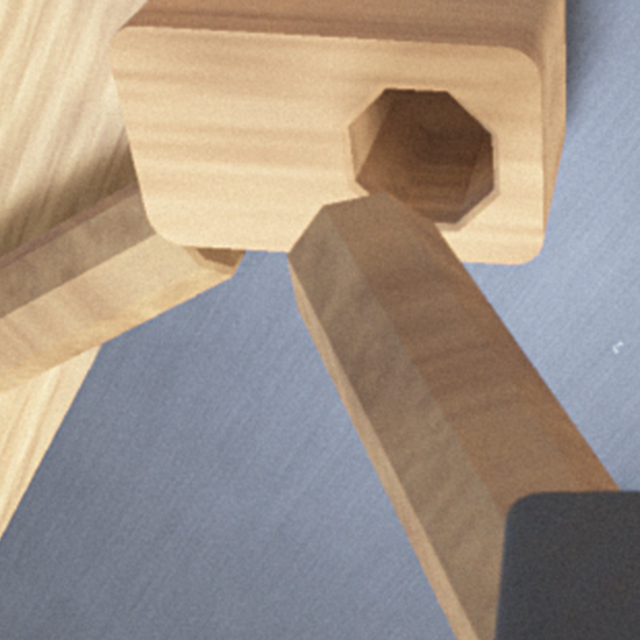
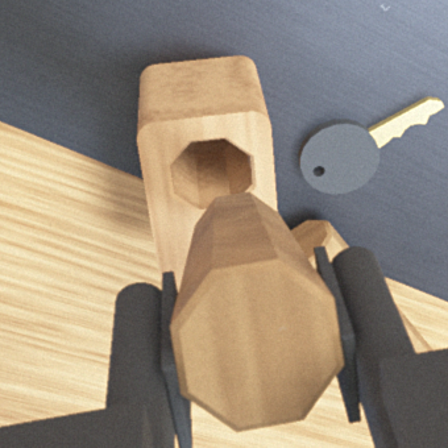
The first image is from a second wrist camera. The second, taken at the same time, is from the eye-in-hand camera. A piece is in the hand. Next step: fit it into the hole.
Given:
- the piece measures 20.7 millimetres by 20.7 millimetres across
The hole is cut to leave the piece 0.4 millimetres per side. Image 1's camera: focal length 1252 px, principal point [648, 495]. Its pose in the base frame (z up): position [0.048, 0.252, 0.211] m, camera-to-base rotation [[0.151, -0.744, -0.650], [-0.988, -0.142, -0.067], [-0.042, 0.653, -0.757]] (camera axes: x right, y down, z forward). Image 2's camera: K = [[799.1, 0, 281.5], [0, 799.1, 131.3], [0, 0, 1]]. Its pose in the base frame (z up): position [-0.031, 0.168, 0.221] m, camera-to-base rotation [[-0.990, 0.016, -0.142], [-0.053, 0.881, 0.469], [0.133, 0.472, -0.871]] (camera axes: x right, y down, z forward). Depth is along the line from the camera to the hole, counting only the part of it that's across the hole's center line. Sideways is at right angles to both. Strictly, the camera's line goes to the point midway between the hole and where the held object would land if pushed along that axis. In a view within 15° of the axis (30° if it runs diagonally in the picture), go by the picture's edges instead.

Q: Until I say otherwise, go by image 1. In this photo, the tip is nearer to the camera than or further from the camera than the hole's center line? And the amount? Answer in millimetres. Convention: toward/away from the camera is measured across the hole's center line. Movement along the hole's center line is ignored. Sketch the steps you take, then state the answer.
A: Image 1: tip at [363, 262], hole at [421, 161]
Image 2: tip at [238, 235], hole at [212, 176]
Let g be the gap along the axis, d the offset away from image 1's camera, and s the offset to the right in image 1
s ≈ -2.1 mm
In image 1 it looks 15.9 mm out along the axis: 0.48 g + 0.88 d + 0.01 s = 15.9
In image 2 it looks 5.0 mm across the axis (right is positive): 0.91 d + 0.41 s = 5.0
Solving: g = 21.4 mm, d = 6.4 mm
So: 6.4 mm further
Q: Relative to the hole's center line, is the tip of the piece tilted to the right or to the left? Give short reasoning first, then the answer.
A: Tip at [363, 262]
50 mm back along its center line: [485, 469]
If it were straight, that would be at [266, 494]
The difference has a component of 191.7 px to the right
At about 9.15 px/mm, that's 191.7 / 9.15 = 21.0 mm
Its back end leans asin(21.0 / 50) = 25° that way, so its tip points to the left
So: Left
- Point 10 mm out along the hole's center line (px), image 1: [408, 192]
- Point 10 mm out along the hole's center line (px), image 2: [214, 196]
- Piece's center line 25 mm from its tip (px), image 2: [241, 251]
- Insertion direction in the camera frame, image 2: [-0.13, -0.47, 0.87]
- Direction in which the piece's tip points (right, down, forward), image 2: [-0.08, -0.01, 1.00]
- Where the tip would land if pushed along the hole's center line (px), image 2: [232, 188]
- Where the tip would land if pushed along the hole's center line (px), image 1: [394, 189]
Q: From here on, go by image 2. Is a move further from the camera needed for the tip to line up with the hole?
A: No
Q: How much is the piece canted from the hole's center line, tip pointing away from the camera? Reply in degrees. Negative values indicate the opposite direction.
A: 28
